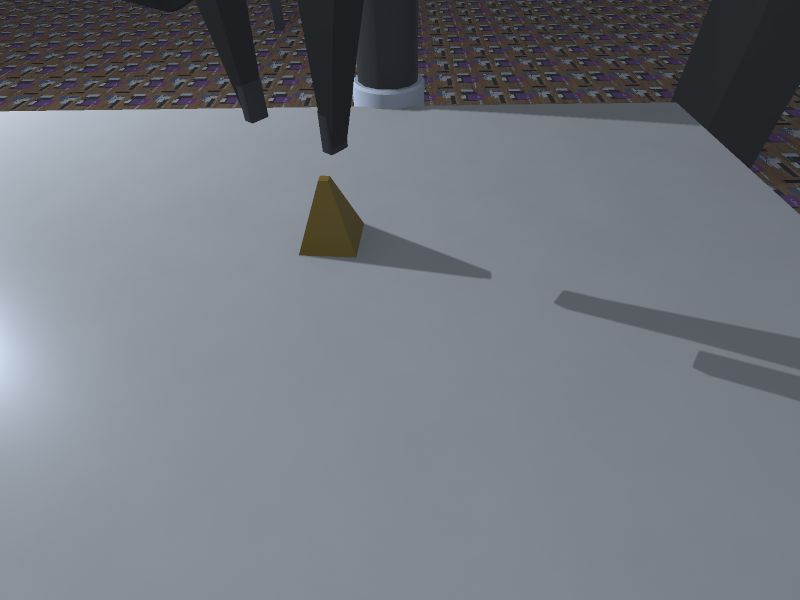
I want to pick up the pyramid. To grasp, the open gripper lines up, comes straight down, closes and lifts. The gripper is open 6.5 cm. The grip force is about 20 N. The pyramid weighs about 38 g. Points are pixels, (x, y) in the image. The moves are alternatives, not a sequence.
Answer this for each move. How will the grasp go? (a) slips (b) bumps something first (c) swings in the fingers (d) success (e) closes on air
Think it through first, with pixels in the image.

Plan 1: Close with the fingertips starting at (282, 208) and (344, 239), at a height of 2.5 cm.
Way in: clear.
The fingers overlap it by 1.4 cm from their tips.
They meet a corner or a slope.
That's too steep for friction to hold.
Answer: a

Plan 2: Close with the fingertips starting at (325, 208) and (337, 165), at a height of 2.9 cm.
Way in: a finger hits the pyramid at (318, 179).
Answer: b

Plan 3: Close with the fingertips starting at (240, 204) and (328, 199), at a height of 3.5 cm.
Way in: a finger hits the pyramid at (327, 181).
Answer: b
